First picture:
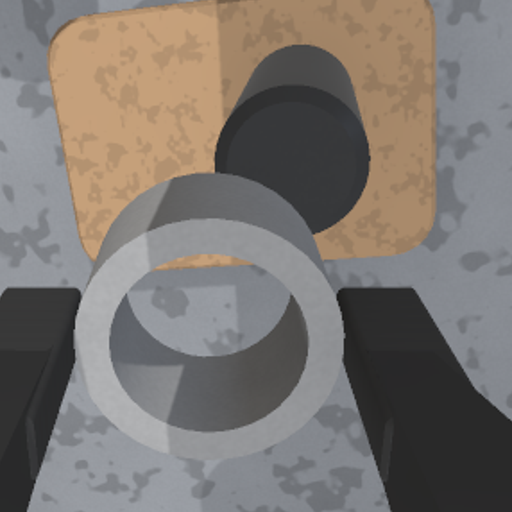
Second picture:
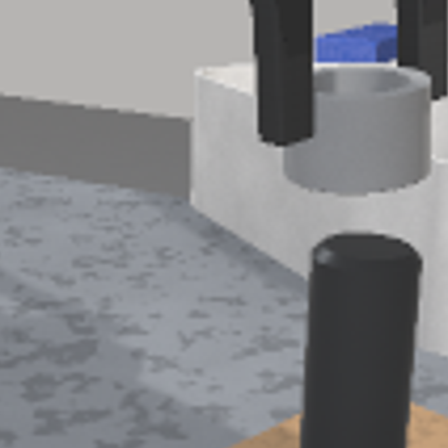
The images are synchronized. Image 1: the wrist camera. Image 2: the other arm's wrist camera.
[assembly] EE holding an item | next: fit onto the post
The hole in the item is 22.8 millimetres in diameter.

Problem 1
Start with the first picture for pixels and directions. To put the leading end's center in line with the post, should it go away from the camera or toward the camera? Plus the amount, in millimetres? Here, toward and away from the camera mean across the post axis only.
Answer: Toward, 15 mm

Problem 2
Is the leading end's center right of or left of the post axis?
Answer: Left

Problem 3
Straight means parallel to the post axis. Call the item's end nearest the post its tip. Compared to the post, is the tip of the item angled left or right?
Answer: Left.
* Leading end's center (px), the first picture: [208, 282]
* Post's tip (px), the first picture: [290, 167]
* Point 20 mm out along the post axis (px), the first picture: [285, 208]
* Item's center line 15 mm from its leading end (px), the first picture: [208, 330]
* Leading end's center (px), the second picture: [357, 170]
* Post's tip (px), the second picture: [367, 245]
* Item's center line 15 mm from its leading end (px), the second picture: [355, 102]
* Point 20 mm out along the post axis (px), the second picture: [374, 147]
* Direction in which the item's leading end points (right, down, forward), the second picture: [0.05, 0.95, 0.31]
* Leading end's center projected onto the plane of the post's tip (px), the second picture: [353, 221]
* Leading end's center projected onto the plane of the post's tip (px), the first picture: [218, 254]
